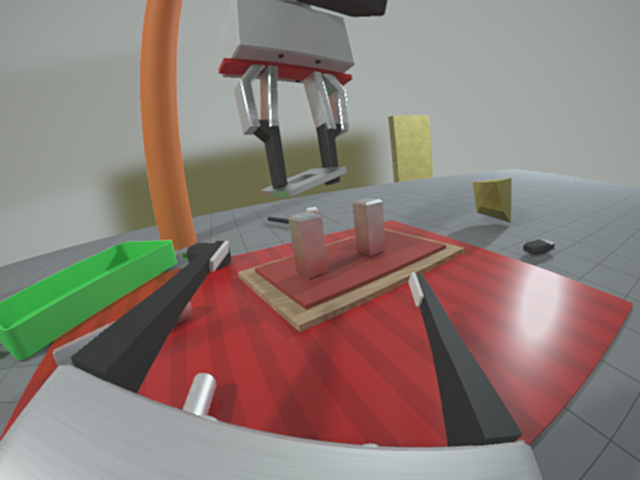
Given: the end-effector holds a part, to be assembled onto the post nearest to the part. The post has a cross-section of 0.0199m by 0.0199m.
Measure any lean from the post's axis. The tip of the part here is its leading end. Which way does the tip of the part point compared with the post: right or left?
Right

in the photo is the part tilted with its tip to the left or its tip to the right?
right

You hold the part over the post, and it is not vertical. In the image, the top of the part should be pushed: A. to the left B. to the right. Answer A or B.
B

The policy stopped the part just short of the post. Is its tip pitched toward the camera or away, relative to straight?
Its tip is pitched away from the camera.

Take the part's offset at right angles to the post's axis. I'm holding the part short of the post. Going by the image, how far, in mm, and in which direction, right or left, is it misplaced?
2.0 mm, right
